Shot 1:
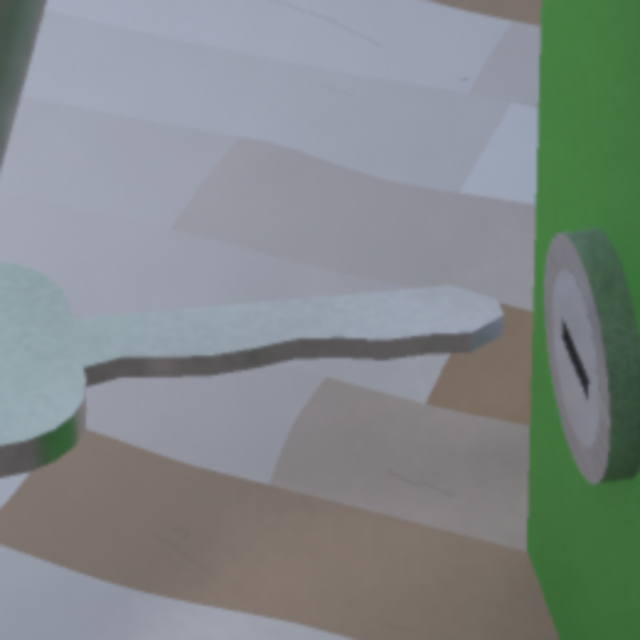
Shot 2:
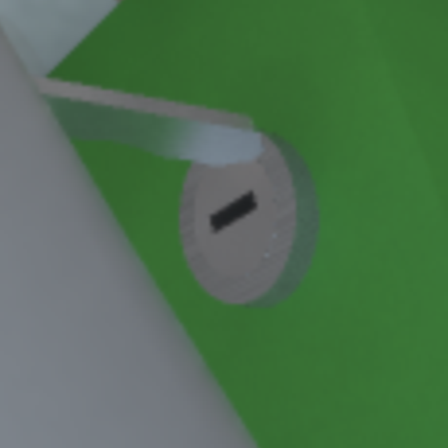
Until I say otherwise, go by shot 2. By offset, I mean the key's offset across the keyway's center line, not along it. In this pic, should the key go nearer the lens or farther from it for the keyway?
Farther

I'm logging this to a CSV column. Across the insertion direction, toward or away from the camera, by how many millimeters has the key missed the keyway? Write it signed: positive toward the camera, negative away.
6.5

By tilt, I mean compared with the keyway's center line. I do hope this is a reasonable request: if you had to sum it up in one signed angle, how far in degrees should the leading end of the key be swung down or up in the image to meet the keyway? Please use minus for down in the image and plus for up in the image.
-2.8°

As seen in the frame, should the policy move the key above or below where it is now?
Below

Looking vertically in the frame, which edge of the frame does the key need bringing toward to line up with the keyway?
The bottom edge

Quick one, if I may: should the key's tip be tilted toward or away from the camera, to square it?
Toward

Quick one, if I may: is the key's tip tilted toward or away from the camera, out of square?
Away
